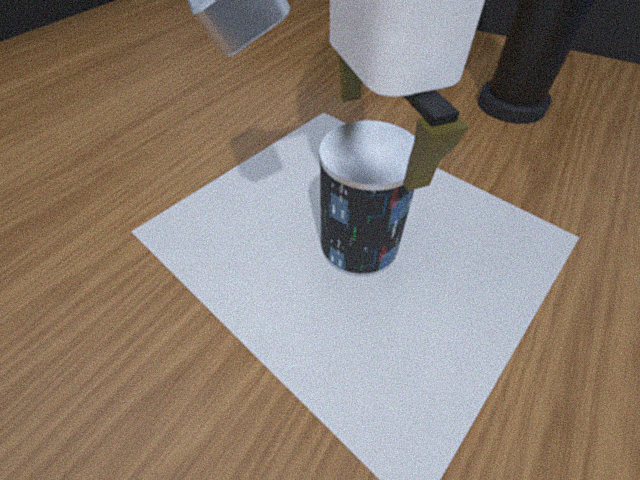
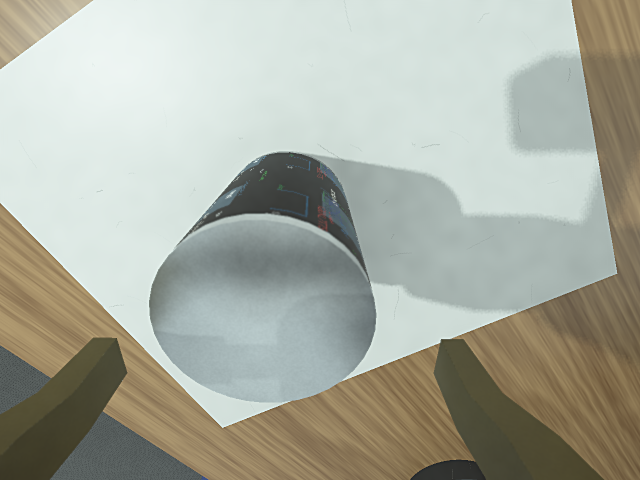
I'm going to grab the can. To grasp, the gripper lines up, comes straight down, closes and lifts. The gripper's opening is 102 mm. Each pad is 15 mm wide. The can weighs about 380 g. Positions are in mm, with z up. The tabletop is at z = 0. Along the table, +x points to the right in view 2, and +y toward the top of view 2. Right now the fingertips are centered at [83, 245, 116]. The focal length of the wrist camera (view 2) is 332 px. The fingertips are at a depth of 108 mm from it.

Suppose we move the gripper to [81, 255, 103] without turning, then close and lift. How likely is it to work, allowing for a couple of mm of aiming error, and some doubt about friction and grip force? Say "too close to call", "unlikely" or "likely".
likely

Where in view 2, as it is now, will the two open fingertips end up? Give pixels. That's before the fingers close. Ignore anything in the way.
[128, 304] and [424, 306]

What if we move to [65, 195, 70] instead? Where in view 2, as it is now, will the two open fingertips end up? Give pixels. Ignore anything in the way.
[159, 364] and [359, 365]

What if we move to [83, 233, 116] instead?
[130, 381] and [432, 382]

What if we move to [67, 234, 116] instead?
[80, 380] and [384, 380]

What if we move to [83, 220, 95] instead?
[164, 362] and [411, 363]

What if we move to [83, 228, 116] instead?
[134, 391] and [430, 392]

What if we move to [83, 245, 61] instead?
[183, 270] and [398, 272]

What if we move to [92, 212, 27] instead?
[227, 289] and [394, 290]

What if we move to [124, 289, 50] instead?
[266, 170] and [493, 173]
